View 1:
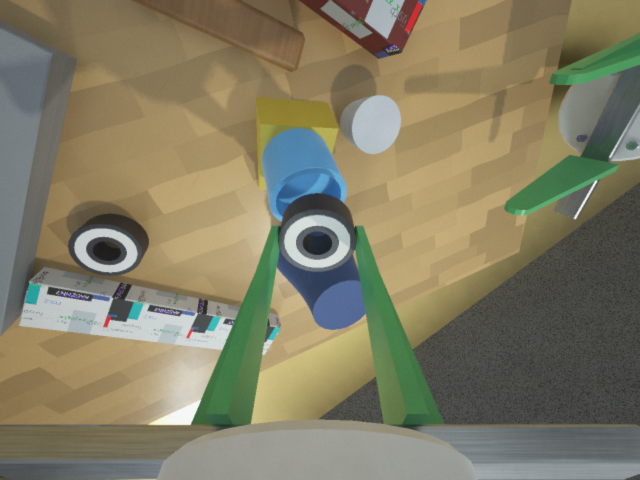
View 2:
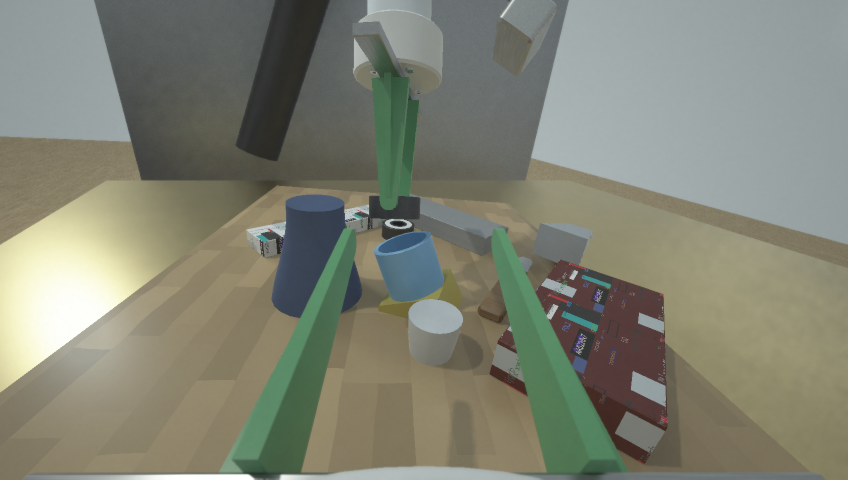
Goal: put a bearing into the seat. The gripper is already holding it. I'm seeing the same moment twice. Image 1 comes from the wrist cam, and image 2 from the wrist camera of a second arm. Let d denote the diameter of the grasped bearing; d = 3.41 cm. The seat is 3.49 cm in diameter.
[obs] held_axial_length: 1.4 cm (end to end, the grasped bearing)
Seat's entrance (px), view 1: [309, 200]
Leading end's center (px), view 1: [317, 225]
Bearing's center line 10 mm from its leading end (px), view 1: [317, 237]
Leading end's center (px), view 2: [394, 218]
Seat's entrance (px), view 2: [402, 242]
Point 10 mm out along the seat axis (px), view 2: [397, 228]
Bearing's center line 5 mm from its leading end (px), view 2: [394, 210]
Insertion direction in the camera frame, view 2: [0.28, 0.92, 0.29]
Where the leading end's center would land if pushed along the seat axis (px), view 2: [402, 242]
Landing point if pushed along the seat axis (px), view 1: [309, 200]
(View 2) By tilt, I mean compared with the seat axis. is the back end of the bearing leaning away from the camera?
yes
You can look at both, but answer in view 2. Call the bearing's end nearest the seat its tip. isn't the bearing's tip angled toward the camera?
yes
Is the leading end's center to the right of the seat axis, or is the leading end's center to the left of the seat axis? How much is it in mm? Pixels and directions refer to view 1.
0 mm
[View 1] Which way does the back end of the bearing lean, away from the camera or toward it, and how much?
Toward the camera, 19 degrees.
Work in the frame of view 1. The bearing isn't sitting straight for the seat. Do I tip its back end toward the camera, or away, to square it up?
Away
